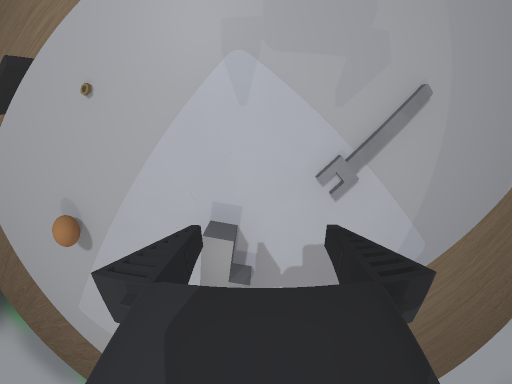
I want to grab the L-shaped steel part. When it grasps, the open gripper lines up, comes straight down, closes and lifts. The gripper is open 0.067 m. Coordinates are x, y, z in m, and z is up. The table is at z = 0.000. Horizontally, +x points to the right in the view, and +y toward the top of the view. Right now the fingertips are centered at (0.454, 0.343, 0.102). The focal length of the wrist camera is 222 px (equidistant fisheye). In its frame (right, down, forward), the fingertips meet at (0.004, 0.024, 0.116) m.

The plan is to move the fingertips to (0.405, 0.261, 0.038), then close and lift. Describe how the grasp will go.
The fingers miss it, and close on air.

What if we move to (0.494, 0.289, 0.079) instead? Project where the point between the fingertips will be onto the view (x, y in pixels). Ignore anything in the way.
(315, 283)

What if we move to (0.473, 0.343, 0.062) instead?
(289, 208)
